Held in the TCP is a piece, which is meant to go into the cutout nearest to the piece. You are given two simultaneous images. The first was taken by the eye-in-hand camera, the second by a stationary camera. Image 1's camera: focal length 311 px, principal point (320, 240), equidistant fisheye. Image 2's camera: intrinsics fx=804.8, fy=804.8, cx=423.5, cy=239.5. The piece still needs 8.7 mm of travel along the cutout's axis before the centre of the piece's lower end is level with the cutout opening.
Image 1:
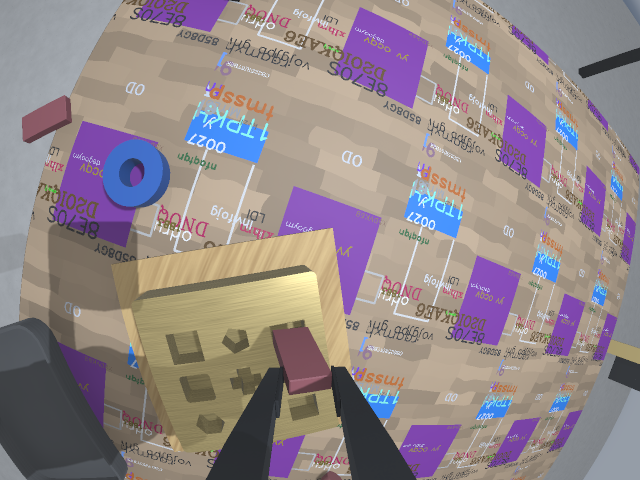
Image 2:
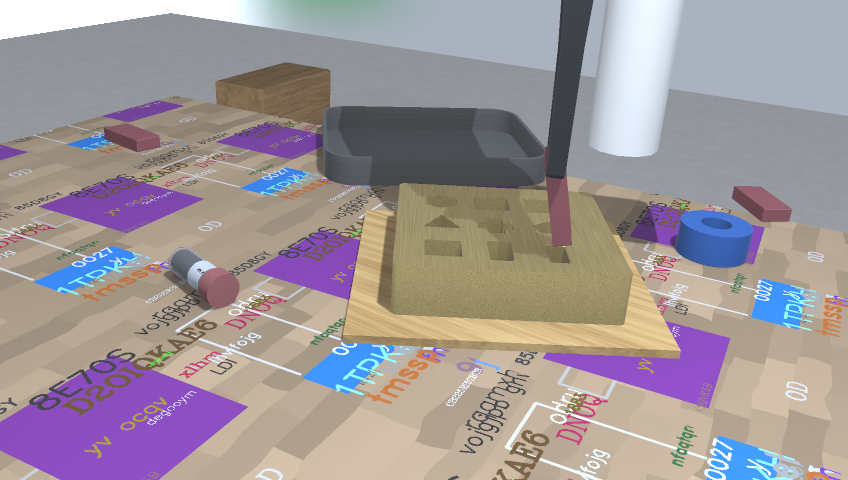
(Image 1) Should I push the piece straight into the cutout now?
Not yet. Tilt the piece's back end 12° closer to the camera, pivoting on its tip. Roll it 8° counterclockwise, as seen from its back end. Move the piece 1.0 mm farther from the camera. Then slide it straight in.
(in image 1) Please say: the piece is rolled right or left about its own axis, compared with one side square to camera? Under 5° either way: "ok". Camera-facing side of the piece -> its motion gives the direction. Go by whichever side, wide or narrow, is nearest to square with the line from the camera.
Right
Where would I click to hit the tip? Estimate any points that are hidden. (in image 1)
(290, 334)
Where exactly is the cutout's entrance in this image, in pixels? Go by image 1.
(288, 330)
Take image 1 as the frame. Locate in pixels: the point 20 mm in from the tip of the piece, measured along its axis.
(298, 356)
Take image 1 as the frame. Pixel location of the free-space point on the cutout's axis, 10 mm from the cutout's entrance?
(290, 337)
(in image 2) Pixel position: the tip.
(562, 236)
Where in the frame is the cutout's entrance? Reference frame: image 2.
(557, 253)
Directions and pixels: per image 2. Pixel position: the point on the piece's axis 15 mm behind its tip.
(559, 208)
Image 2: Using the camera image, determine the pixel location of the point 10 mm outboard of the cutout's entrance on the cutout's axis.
(560, 234)
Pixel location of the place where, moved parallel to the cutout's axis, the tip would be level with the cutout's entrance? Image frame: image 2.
(559, 253)
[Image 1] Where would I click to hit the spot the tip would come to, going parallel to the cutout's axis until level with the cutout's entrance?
(288, 329)
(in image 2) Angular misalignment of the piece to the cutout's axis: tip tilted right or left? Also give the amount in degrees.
11° right
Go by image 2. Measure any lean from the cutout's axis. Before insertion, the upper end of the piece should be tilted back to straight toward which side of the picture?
Right
